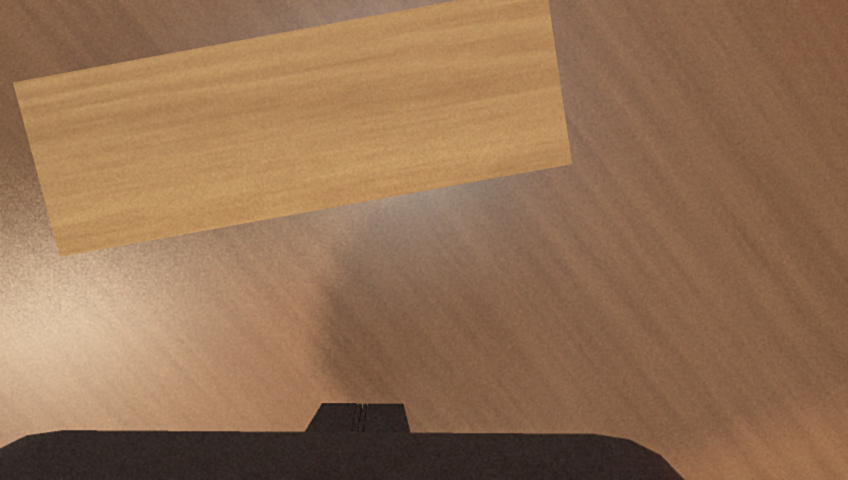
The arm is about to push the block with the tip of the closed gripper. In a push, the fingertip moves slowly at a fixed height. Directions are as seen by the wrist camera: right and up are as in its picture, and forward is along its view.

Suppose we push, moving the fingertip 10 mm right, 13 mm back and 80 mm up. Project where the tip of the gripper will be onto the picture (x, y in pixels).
(406, 29)

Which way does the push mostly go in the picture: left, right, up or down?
up

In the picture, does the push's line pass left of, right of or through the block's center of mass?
Right of it

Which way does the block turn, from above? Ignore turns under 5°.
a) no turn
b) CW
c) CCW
c

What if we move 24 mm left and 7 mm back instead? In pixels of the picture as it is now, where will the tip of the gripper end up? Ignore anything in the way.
(239, 436)

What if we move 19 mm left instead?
(274, 427)
